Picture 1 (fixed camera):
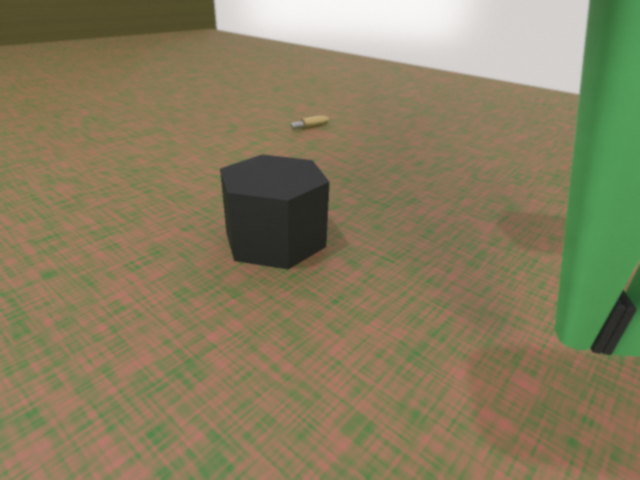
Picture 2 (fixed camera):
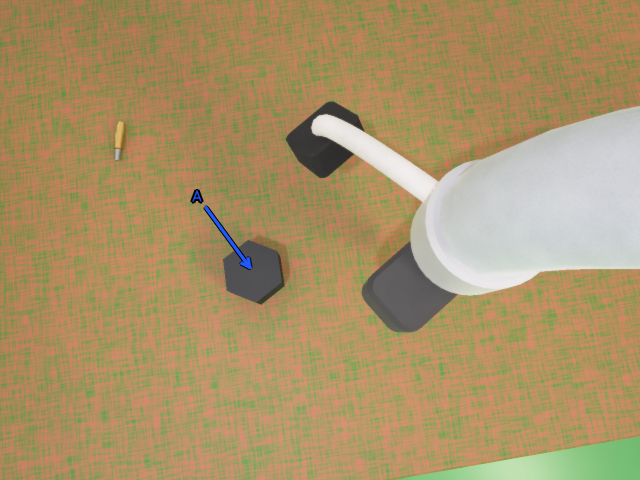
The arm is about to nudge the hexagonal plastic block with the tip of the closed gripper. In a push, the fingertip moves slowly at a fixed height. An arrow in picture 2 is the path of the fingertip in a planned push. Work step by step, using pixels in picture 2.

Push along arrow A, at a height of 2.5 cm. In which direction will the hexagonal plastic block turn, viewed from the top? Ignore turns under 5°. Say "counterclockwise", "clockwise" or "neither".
Center of mass: [254, 273]
Path: [205, 207] to [249, 267]
The line of the push goes through the center of mass.
That leaves almost no lever to turn it.
Answer: neither
